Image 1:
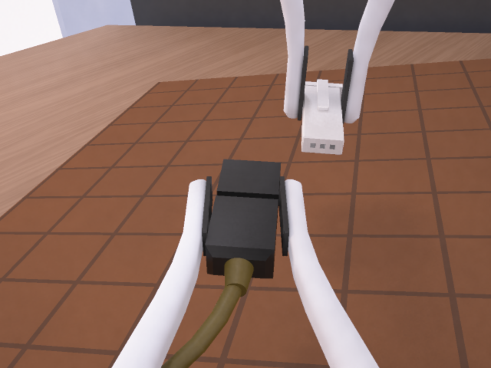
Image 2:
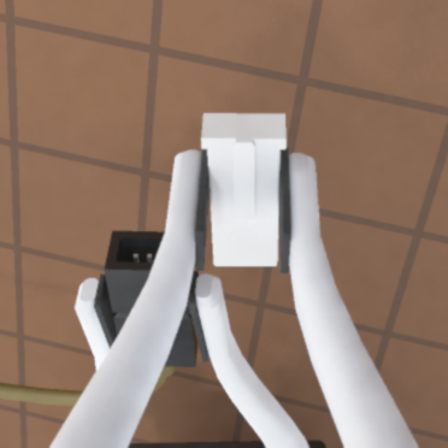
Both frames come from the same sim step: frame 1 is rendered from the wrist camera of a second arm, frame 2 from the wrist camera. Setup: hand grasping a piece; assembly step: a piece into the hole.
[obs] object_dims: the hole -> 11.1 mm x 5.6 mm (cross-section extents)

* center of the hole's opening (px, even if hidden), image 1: [252, 174]
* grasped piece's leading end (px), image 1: [322, 146]
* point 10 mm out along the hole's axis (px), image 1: [255, 152]
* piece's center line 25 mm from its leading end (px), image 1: [321, 97]
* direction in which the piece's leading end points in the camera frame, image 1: [-0.10, 0.63, -0.77]
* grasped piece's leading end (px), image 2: [245, 255]
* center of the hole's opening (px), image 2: [148, 250]
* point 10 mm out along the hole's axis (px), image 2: [143, 212]
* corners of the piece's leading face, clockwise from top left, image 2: [215, 244], [276, 244], [277, 267], [213, 267]
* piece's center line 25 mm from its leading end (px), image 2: [244, 146]
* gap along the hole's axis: 6.2 mm
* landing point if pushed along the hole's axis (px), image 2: [246, 278]
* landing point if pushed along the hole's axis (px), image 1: [323, 160]
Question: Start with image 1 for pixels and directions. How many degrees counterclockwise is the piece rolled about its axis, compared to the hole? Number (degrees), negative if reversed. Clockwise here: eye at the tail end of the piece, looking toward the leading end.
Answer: 1
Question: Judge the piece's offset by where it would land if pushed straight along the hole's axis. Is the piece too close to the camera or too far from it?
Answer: Too close
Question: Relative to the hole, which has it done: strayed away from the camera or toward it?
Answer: toward
